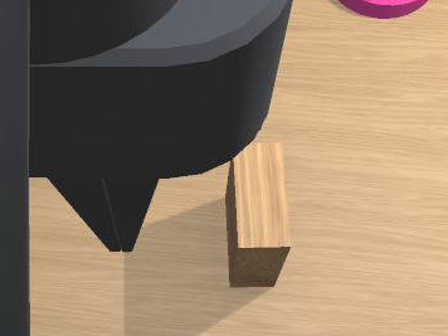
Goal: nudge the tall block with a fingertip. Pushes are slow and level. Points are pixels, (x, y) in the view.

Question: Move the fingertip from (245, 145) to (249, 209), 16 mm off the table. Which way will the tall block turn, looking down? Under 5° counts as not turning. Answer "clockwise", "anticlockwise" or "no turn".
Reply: no turn
